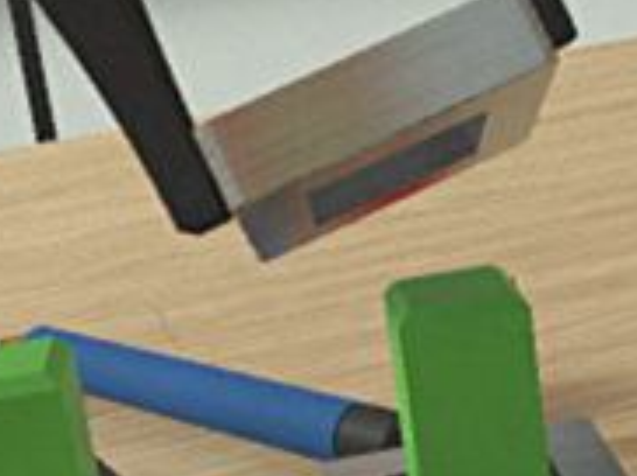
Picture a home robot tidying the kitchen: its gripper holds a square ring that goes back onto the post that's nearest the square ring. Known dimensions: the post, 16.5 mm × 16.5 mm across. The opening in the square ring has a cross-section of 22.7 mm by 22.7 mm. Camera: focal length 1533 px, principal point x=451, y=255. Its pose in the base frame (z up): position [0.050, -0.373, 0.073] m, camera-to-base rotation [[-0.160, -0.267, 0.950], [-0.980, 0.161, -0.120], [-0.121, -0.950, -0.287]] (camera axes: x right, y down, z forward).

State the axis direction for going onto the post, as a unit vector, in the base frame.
[0.00, 0.00, -1.00]
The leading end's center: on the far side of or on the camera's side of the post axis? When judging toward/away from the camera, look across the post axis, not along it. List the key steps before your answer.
Leading end at x=397, y=171, post at x=452, y=285
Gap along the axis ≈ 16.7 mm
Pushed straight on, it lands at x=415, y=303
Its miss has a component of 12.9 px towards the camera
Scale that way ≈ 2.49 px/mm
Offset = 12.9 / 2.49 = 5.2 mm
Final answer: Camera's side
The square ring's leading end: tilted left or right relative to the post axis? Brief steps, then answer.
Leading end at x=397, y=171
10 mm back along its center line: x=361, y=98
If it were straight, that would be at x=386, y=89
The difference has a component of 26.3 px left
At about 8.4 px/mm, that's 26.3 / 8.4 = 3.1 mm
Its top leans asin(3.1 / 10) = 18° that way, so its leading end points right
Final answer: Right
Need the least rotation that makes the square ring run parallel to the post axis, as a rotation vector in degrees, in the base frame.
[16, -25, 0]
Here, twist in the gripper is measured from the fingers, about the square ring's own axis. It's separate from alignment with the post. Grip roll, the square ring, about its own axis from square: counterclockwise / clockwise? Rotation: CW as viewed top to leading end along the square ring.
Counterclockwise
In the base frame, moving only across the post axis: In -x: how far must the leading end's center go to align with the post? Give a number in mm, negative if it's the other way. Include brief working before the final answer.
Move right ≈ 4.8 mm, along [-0.11, -0.99, 0.00]
Move away from the camera ≈ 5.2 mm, along [0.99, -0.11, 0.00]
x: 4.8 × -0.11 + 5.2 × 0.99 = 4.6 mm
Final answer: -4.6
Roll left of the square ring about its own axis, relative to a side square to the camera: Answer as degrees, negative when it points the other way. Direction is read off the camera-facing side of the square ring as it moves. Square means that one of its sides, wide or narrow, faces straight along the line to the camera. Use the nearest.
-6
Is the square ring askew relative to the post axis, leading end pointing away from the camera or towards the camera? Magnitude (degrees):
24 deg towards
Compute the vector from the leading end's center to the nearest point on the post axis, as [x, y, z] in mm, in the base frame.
[4.6, -5.4, 0.0]
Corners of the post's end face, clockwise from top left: x=396, y=279, x=492, y=263, x=512, y=292, x=409, y=309
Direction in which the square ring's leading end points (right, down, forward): [0.44, 0.89, -0.12]
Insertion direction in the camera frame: [0.12, 0.95, 0.29]
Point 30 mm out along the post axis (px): x=422, y=50
